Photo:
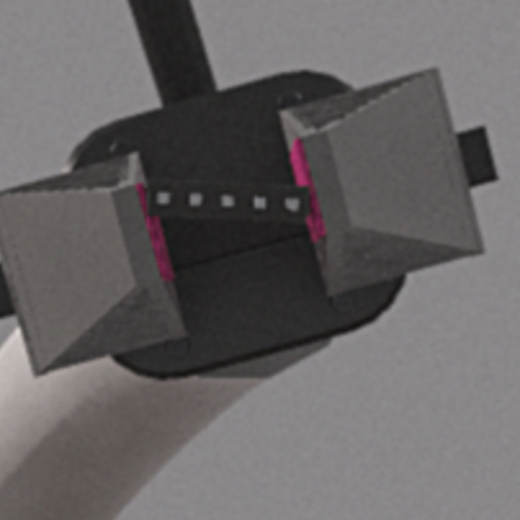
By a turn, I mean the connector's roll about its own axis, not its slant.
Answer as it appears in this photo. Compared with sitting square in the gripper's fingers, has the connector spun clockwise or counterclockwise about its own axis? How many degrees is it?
18° clockwise

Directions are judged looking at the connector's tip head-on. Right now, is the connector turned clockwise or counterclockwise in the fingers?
Clockwise
